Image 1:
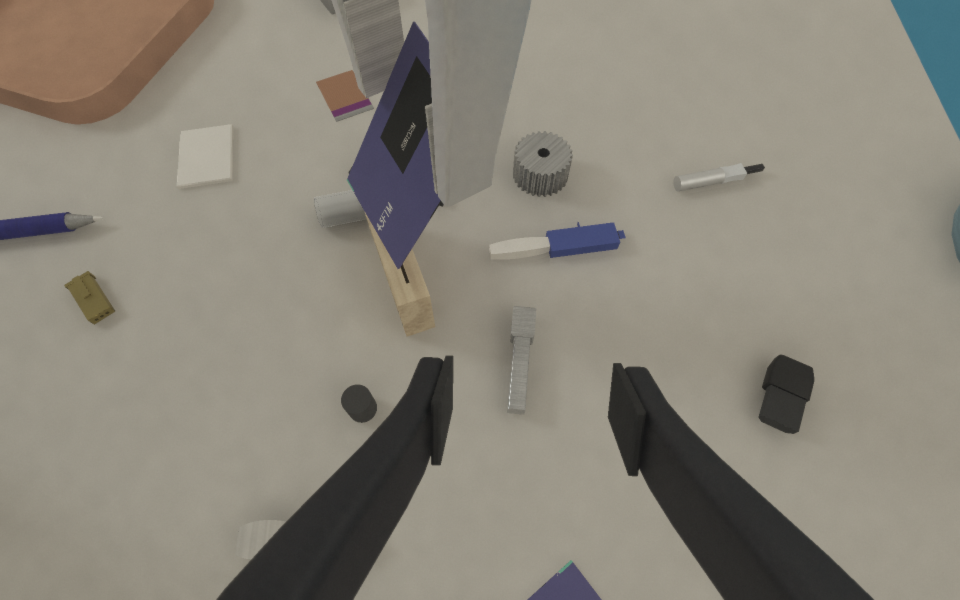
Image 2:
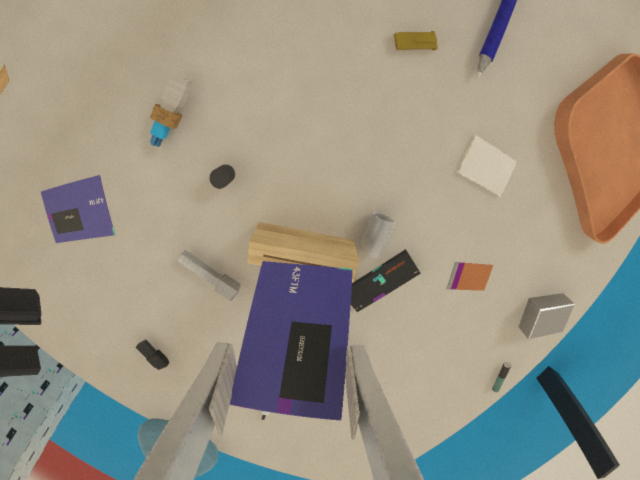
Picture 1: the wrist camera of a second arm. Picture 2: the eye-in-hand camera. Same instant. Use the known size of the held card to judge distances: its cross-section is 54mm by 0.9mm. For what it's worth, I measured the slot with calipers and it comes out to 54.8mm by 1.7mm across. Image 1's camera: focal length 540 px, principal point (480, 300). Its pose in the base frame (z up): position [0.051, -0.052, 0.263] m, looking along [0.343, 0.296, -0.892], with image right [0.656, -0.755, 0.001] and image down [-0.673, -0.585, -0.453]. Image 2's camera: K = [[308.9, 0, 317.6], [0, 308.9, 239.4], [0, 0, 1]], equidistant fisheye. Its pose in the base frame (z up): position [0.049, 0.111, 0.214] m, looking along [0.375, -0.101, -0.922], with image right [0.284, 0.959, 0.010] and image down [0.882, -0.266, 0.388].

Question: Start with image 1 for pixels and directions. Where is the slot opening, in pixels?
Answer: (391, 238)

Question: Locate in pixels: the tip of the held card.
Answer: (372, 223)

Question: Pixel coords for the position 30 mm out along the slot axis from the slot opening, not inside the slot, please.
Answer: (382, 201)

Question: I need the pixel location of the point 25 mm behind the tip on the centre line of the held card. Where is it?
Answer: (390, 187)

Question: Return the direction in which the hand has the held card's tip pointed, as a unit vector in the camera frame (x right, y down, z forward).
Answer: [-0.46, 0.53, 0.71]

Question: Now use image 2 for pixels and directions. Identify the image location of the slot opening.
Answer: (304, 263)

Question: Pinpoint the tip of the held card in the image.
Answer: (306, 265)

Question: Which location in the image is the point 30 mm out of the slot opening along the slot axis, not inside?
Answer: (303, 287)

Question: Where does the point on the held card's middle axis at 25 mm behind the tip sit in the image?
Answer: (301, 302)

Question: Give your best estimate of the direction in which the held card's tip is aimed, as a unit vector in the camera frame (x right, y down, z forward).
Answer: [0.11, -0.77, 0.62]

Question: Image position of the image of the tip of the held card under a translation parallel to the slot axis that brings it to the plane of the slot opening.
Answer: (307, 253)

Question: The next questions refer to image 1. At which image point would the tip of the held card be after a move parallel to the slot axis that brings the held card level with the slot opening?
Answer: (377, 241)

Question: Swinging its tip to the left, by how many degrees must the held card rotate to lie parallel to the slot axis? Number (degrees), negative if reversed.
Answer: -29

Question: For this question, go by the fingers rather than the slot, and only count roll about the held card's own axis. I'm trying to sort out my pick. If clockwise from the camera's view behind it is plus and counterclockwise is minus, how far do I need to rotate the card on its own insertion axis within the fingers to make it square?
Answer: 2°

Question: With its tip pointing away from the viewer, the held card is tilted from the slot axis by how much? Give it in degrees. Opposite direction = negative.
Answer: 0

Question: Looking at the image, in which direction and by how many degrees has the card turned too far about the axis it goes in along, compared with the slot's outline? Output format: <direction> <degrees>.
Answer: counterclockwise 11

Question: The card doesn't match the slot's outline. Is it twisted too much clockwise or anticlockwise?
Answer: anticlockwise

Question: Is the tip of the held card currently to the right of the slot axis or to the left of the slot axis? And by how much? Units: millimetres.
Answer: 7.2 mm left

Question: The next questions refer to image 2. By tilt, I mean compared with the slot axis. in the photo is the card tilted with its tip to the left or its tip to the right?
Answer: right

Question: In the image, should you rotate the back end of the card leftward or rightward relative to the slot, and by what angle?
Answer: Rightward, 5°
